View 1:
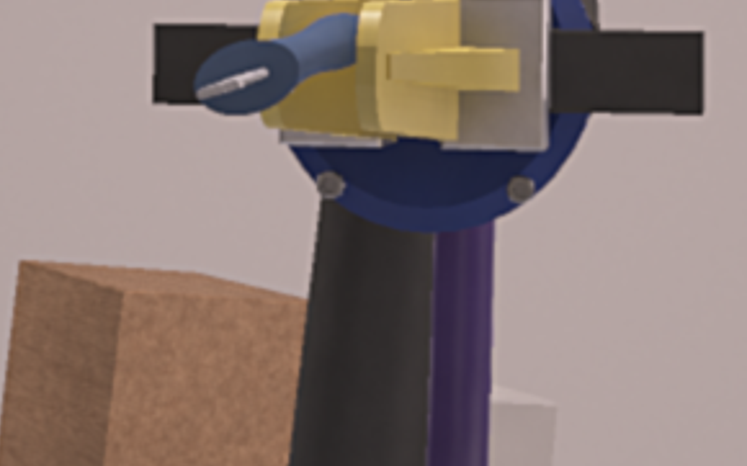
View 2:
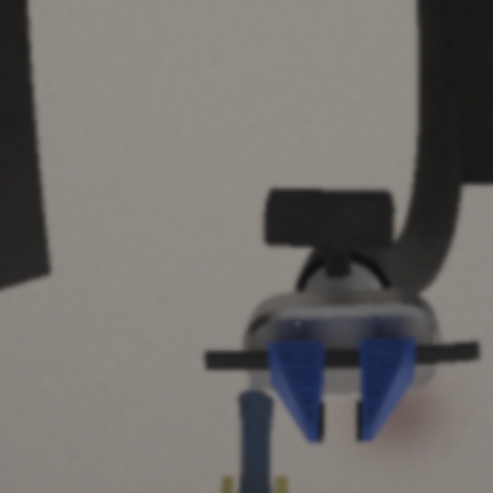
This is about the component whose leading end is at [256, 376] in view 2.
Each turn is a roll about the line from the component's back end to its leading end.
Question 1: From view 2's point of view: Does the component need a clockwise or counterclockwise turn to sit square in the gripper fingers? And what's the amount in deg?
Counterclockwise, 18°

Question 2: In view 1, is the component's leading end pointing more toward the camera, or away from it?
Toward

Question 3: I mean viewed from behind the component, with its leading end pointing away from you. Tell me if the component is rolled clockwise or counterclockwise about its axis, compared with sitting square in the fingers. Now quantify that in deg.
Clockwise, 18°
